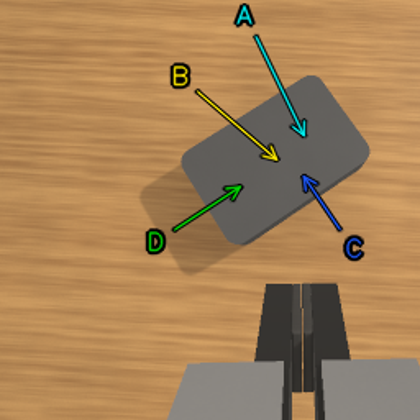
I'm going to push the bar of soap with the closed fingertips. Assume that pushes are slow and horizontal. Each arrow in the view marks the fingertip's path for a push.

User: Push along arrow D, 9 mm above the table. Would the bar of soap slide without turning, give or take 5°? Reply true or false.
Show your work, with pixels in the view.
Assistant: The push goes from [174, 229] to [240, 187].
In the view, it goes mostly right.
The center of mass is at [277, 160].
The push's line passes through the center of mass.
Pushing right, through the center of mass, slides it with almost no turn.
Answer: true
